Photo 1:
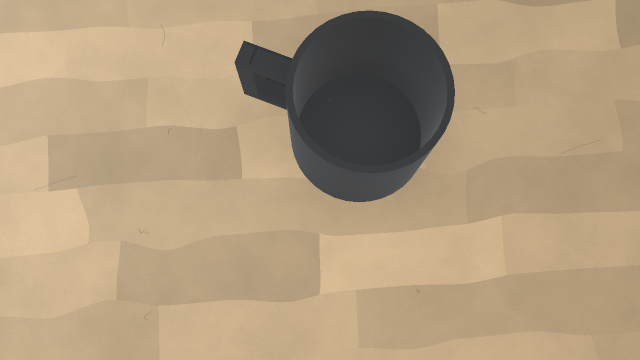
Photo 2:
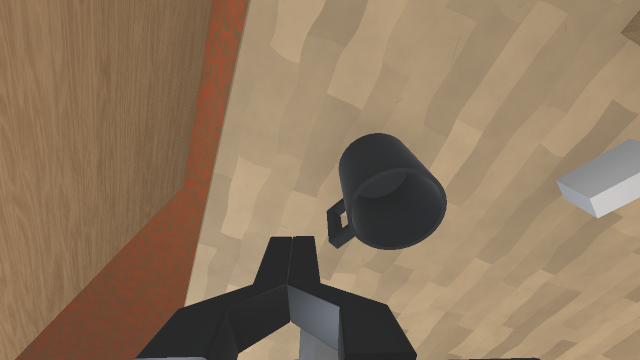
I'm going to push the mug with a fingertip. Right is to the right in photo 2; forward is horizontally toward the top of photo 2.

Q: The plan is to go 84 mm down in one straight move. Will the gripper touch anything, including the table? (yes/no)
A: no
